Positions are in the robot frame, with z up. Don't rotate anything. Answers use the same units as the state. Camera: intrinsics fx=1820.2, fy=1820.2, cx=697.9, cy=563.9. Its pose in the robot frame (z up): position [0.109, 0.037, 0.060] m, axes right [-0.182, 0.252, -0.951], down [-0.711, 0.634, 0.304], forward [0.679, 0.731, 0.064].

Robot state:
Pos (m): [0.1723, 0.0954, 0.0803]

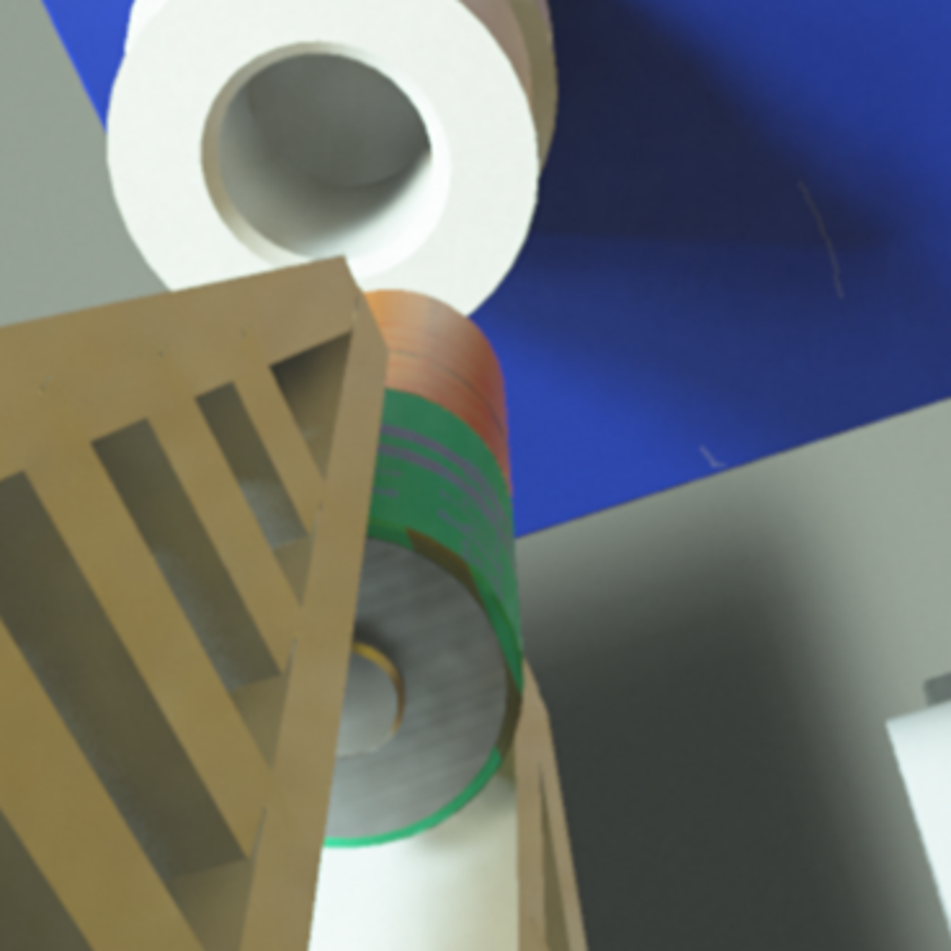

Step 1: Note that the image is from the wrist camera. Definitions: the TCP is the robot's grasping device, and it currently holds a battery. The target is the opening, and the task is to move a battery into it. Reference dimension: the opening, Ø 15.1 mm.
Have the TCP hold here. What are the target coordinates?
[0.1723, 0.0954, 0.0803]
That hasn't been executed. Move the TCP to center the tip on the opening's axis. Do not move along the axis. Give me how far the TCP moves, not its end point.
[0.0033, -0.0108, 0.0014]
